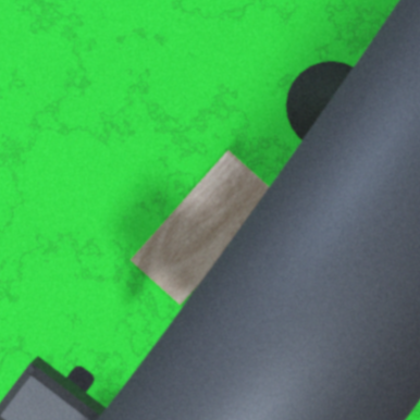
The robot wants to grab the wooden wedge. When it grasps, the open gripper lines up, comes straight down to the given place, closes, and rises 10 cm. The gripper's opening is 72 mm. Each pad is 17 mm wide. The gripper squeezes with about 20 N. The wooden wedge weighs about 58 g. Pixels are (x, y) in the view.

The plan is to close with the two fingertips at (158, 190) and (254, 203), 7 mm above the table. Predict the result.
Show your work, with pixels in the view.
Way in: a finger hits the wooden wedge at (260, 193).
Answer: A finger hits the wooden wedge on the way in.
